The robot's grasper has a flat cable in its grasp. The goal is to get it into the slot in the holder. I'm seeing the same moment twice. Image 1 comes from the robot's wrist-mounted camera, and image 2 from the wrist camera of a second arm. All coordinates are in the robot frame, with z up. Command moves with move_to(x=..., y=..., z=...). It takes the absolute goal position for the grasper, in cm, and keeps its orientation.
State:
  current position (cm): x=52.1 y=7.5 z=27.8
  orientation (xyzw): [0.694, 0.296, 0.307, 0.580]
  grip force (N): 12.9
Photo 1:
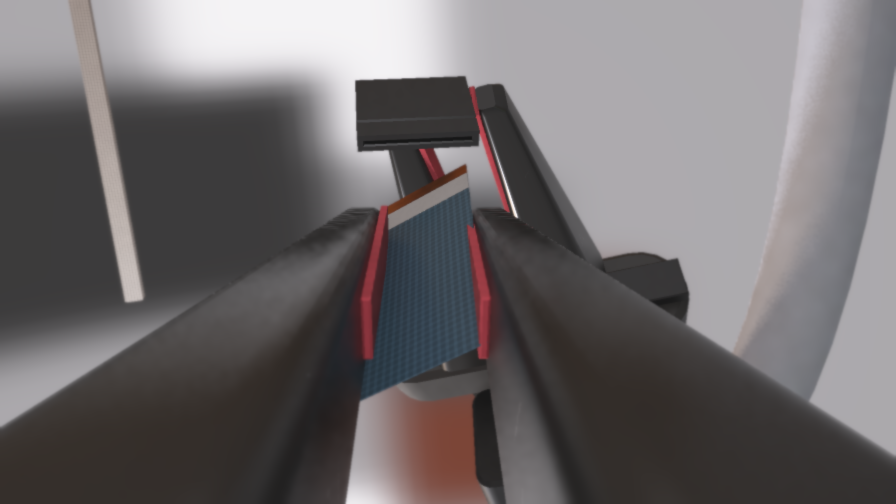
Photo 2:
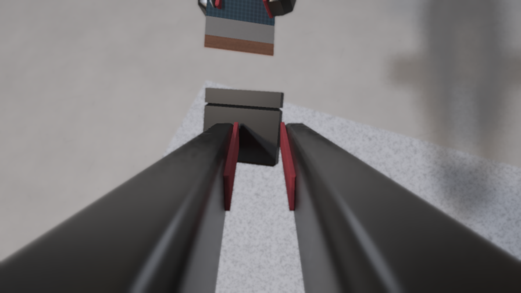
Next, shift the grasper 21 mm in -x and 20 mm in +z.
move_to(x=50.0, y=7.5, z=29.8)
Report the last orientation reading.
[0.694, 0.296, 0.307, 0.580]
